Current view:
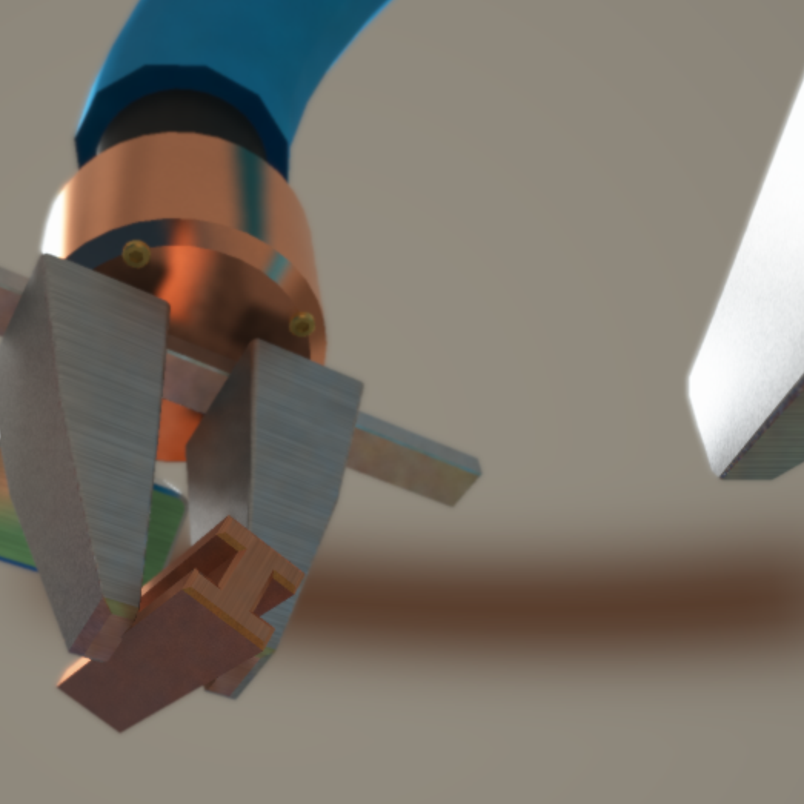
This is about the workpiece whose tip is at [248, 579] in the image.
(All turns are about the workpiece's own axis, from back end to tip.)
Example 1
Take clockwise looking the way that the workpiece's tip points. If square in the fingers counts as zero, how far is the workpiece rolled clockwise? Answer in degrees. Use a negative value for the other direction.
-21.0
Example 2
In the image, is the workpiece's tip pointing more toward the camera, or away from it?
toward
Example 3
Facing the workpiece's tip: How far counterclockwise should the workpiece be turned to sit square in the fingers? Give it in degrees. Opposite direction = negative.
21.0
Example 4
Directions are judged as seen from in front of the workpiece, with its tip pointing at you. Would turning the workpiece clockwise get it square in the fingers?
no
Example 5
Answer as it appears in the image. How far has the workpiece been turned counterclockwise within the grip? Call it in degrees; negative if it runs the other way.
-21.0
